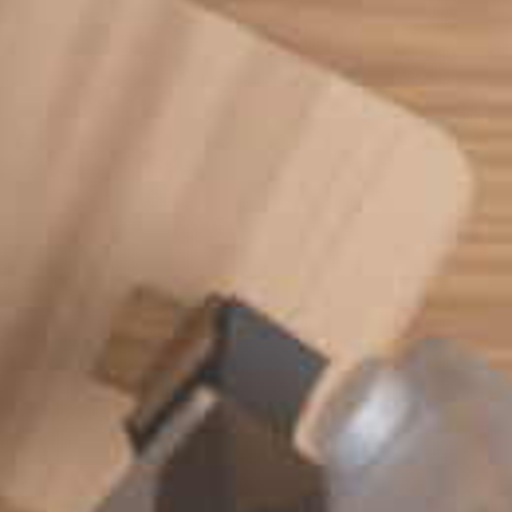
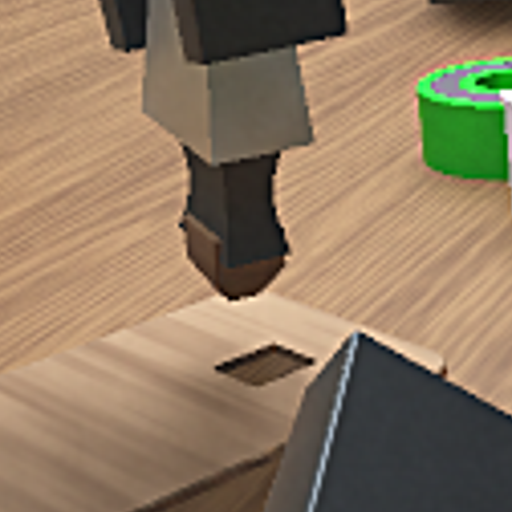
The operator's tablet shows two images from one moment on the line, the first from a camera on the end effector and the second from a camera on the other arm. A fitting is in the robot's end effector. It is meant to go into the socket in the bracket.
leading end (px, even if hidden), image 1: x=234, y=332
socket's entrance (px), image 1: x=166, y=354
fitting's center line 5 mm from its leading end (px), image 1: x=228, y=368
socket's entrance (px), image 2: x=265, y=364
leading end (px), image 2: x=238, y=291
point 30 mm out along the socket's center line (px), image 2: x=235, y=161
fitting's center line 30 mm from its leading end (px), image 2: x=224, y=94
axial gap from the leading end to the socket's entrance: 8.0 mm
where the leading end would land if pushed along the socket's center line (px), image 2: x=245, y=342
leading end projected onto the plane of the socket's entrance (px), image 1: x=239, y=287
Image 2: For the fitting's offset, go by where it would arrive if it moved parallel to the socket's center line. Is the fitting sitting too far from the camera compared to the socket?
Yes
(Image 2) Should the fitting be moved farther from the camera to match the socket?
No
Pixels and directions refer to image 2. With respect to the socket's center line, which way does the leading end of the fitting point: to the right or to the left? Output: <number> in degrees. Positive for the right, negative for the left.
-4
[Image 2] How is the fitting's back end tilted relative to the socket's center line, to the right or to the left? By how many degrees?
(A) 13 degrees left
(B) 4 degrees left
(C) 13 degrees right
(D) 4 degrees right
D
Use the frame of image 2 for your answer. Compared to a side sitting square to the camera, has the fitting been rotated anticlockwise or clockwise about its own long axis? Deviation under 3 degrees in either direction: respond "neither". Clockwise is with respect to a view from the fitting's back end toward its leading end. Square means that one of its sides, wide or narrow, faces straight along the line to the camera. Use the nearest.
anticlockwise
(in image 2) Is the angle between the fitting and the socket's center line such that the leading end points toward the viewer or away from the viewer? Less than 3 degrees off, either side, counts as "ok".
away
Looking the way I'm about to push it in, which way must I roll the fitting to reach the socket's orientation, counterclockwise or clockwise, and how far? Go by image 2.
Counterclockwise, 11°.
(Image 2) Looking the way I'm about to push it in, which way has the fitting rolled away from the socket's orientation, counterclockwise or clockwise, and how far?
Clockwise, 11°.
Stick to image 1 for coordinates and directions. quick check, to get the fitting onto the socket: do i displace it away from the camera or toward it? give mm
away from the camera, 7.6 mm
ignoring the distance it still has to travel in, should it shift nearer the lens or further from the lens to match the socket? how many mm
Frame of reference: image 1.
further from the lens, 7.6 mm
